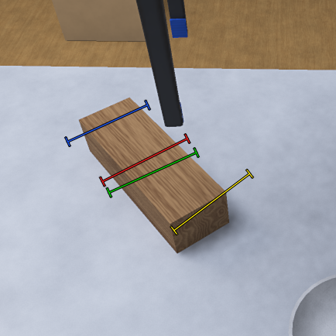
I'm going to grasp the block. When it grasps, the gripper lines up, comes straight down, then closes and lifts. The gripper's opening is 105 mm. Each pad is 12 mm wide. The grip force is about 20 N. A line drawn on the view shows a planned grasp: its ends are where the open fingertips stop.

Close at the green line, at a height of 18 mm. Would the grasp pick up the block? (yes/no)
yes
